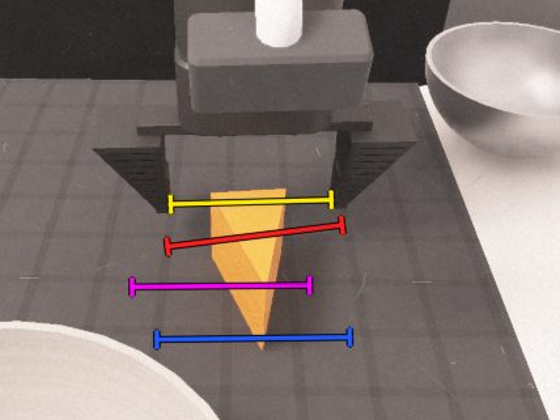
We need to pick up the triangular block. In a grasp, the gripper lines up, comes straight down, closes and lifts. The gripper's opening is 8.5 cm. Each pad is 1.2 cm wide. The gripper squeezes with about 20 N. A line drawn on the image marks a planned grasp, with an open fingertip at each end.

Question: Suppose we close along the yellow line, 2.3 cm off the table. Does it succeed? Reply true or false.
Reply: false
